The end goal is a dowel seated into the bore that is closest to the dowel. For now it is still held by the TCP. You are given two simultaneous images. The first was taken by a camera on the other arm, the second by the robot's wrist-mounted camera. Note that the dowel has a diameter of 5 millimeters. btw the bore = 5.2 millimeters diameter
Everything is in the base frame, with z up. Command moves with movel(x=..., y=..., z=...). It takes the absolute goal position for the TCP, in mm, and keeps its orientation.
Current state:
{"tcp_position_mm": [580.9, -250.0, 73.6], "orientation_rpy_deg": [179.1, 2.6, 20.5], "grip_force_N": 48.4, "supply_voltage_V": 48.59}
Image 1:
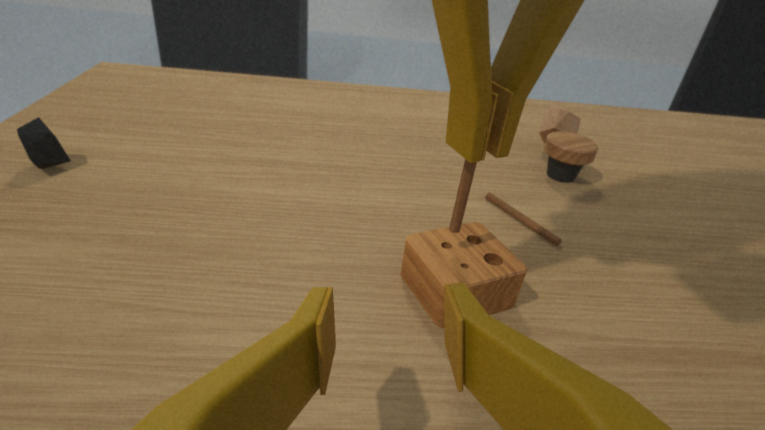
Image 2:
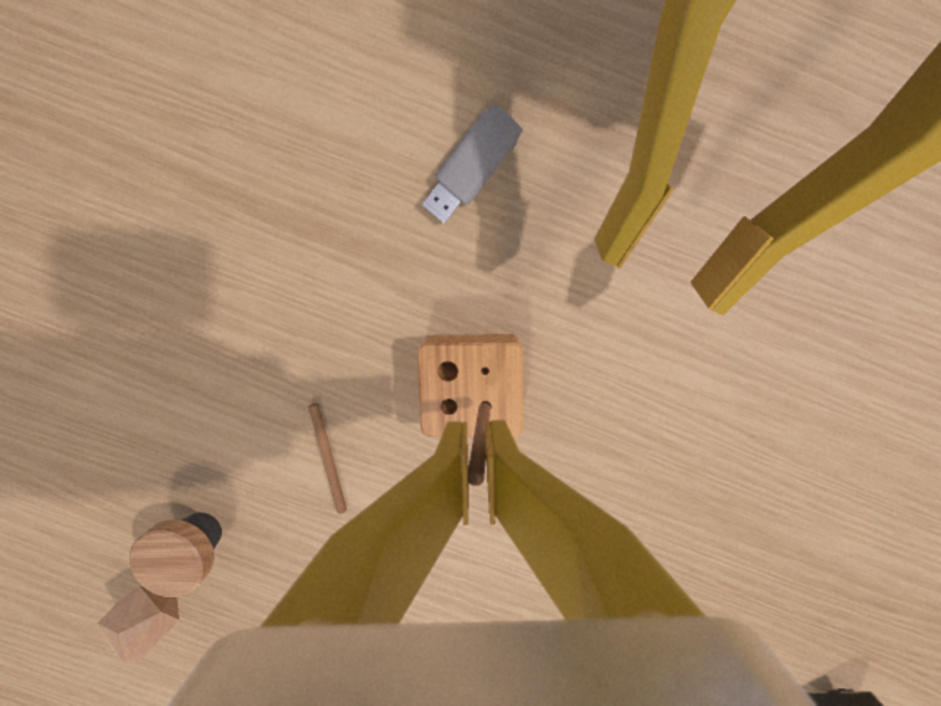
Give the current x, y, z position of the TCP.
[580.9, -250.0, 73.6]

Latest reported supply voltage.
48.59 V

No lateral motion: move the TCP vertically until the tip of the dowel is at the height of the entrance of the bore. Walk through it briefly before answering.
Now at [580.9, -250.0, 73.6]
Move by [0.0, 0.0, -10.2]
x: 580.9 + 0.0 = 580.9
y: -250.0 + 0.0 = -250.0
z: 73.6 - 10.2 = 63.4
Final answer: movel(x=580.9, y=-250.0, z=63.4)

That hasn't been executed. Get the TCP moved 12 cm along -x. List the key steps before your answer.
Now at [580.9, -250.0, 73.6]
Move by [-120.0, 0.0, 0.0]
x: 580.9 - 120.0 = 460.9
y: -250.0 + 0.0 = -250.0
z: 73.6 + 0.0 = 73.6
Final answer: movel(x=460.9, y=-250.0, z=73.6)
